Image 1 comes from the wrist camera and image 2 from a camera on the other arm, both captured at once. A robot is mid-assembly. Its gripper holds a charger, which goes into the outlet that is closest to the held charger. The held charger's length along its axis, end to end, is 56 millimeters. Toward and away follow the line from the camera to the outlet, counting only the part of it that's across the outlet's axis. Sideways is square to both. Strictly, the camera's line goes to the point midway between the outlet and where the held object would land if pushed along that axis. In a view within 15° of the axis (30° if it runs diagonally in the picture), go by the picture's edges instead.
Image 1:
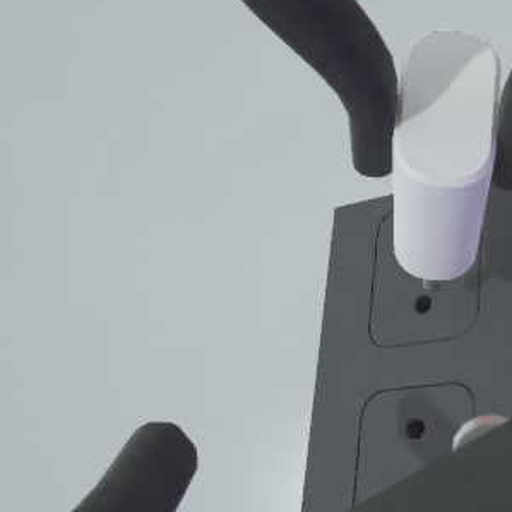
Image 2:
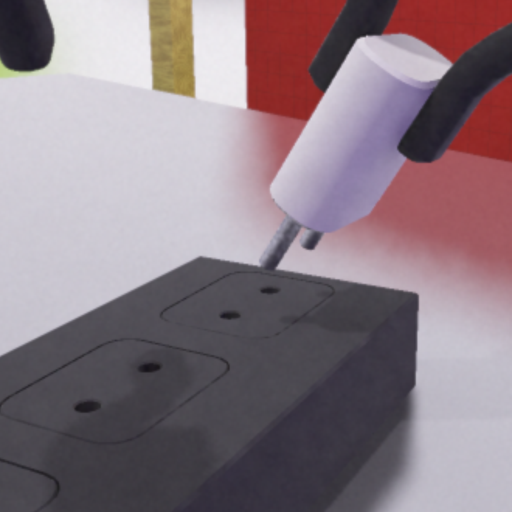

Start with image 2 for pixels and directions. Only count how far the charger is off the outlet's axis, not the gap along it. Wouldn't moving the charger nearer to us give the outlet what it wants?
No

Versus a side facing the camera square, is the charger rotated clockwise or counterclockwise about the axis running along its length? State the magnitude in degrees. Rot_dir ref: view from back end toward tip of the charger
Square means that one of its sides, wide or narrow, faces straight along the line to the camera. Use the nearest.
16° clockwise

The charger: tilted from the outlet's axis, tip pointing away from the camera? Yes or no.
yes

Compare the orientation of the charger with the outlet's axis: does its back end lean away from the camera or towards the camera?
towards

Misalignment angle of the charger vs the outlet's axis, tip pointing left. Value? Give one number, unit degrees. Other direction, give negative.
+28

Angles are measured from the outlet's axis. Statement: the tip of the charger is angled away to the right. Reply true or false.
false

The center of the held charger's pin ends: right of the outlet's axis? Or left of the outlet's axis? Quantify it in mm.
8.9 mm right

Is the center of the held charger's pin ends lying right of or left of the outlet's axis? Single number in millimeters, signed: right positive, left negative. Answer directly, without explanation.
+8.9

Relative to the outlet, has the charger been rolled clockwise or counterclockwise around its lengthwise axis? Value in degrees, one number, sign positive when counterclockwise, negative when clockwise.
-1
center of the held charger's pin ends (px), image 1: (435, 247)
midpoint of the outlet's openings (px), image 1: (424, 269)
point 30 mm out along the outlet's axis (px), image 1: (358, 219)
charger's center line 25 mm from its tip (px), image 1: (440, 193)
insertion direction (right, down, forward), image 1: [0.47, 0.34, 0.82]
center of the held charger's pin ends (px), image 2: (287, 255)
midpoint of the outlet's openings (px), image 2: (250, 301)
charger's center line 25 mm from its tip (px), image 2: (339, 172)
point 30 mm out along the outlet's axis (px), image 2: (248, 184)
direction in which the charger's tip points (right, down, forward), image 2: [-0.49, 0.75, 0.46]
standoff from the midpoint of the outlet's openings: 14.6 mm
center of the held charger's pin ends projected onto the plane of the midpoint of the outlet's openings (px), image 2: (287, 313)
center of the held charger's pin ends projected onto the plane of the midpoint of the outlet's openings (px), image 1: (464, 271)

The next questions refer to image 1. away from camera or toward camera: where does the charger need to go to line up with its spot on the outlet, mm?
away from camera, 10.3 mm

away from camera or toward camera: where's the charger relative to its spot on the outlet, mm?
toward camera, 10.3 mm
